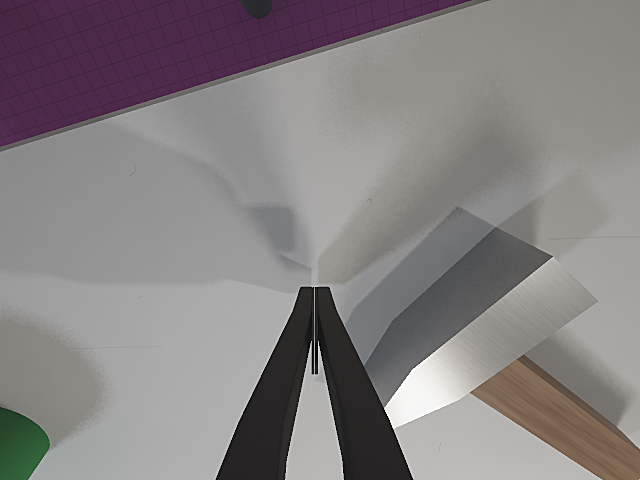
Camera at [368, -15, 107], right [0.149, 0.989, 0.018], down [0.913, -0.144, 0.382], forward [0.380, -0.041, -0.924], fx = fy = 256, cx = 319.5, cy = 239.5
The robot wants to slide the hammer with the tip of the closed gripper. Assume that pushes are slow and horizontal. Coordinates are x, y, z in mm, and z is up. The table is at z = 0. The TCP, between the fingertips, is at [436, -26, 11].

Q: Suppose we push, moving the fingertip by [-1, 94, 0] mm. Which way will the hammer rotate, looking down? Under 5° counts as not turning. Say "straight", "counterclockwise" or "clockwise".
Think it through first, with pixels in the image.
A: The push goes from [314, 300] to [530, 268].
In the image, it goes mostly right.
The center of mass is at [463, 339]. Projected to the push's height, it's at [459, 334].
The push's line passes above the center of mass.
Pushing right, above the center of mass, turns it clockwise.
Answer: clockwise

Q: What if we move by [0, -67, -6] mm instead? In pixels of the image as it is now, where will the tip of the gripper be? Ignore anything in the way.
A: [177, 311]

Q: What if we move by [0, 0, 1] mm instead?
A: [314, 301]

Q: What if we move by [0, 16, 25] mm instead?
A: [358, 336]
